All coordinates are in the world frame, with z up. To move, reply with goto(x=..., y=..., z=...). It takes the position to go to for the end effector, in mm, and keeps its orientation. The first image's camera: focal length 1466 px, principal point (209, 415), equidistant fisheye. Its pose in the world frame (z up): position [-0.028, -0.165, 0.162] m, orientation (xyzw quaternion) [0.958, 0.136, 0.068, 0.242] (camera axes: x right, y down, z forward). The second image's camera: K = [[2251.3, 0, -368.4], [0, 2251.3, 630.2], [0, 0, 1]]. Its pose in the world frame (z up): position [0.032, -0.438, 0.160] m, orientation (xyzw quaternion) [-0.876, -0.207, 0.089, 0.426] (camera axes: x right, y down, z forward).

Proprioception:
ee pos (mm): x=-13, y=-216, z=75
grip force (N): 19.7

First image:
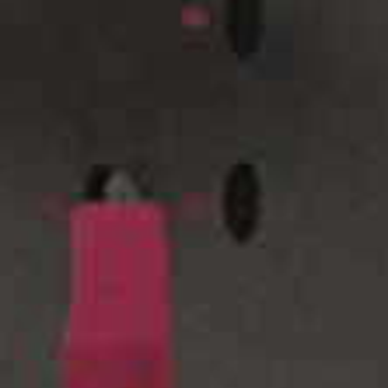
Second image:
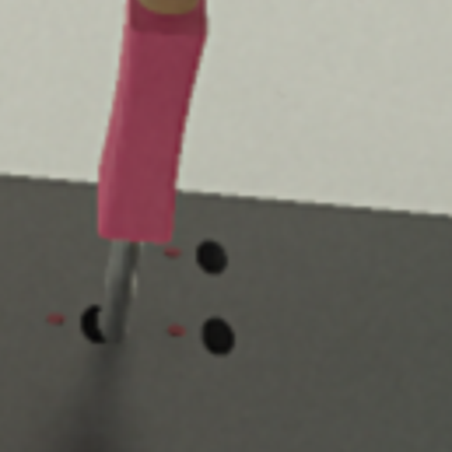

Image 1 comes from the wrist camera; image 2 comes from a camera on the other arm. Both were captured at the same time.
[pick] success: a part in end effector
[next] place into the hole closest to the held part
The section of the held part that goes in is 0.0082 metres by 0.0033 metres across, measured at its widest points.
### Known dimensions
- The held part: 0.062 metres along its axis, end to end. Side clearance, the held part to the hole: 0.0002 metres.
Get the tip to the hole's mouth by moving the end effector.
goto(x=-15, y=-216, z=75)

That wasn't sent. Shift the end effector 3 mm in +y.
goto(x=-13, y=-213, z=75)
